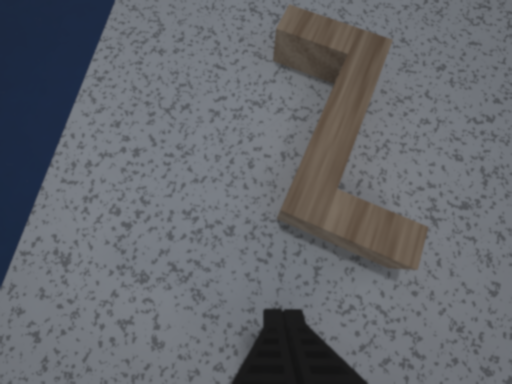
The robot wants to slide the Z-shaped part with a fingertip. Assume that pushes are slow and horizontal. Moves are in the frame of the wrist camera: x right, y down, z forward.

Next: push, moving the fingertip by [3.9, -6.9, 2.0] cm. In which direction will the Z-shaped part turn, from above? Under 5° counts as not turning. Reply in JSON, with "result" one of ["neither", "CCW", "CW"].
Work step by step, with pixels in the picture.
The push goes from [282, 322] to [354, 165].
In the picture, it goes mostly up.
The center of mass is at [335, 127].
The push's line passes right of the center of mass.
Pushing up, right of the center of mass, turns it counterclockwise.
Answer: {"result": "CCW"}
